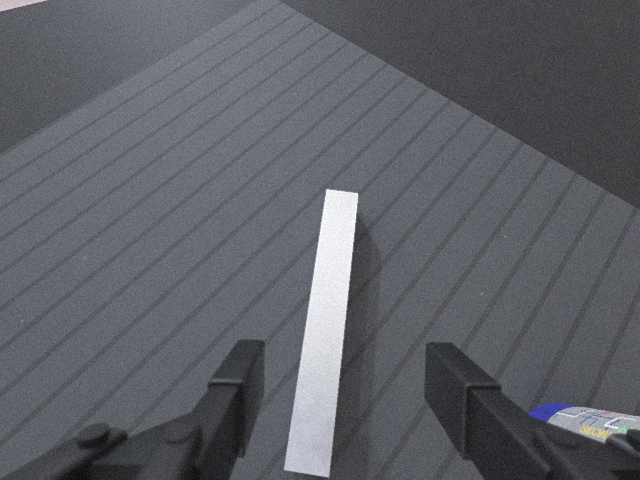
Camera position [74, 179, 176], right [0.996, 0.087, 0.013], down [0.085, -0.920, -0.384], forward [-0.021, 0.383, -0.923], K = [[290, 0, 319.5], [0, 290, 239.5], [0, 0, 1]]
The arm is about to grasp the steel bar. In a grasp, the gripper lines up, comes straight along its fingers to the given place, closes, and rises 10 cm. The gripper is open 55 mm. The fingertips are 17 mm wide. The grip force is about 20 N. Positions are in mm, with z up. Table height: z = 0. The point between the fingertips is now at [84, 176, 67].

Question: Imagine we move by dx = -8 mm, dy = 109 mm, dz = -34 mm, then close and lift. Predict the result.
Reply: The fingers miss it, and close on air.
